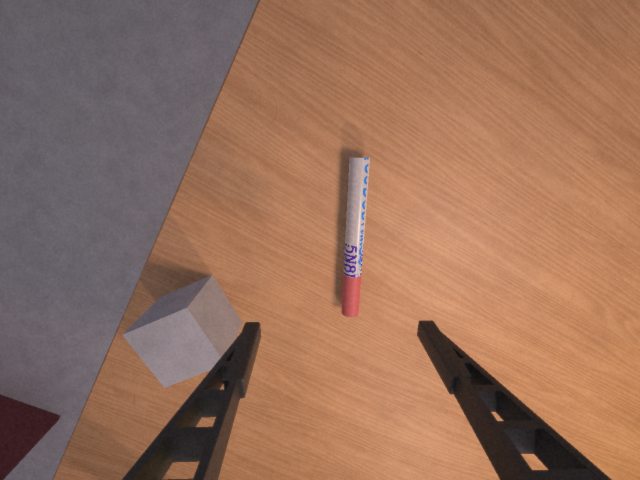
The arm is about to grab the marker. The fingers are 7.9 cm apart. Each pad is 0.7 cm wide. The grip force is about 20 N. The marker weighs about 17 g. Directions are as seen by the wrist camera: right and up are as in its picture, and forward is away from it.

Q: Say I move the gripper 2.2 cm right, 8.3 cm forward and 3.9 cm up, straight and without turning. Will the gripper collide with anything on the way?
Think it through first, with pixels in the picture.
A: Path of the gripper's tip: (339, 328) to (360, 247)
Height above the table: 11.7 cm to 2.7 cm
Nothing is in the way.
Answer: No.

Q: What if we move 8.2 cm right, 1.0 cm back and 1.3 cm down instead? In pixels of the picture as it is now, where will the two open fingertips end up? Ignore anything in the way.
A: (433, 363) and (598, 361)

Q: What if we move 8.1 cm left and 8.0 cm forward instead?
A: (179, 297) and (280, 296)

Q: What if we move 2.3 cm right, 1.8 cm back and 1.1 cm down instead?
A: (304, 367) and (483, 364)

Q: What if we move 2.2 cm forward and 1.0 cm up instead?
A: (268, 299) and (404, 298)

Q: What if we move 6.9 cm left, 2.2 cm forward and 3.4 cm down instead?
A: (150, 375) and (287, 373)

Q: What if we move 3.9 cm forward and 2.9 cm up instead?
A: (273, 265) and (396, 264)

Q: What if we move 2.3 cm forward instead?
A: (269, 317) and (403, 315)
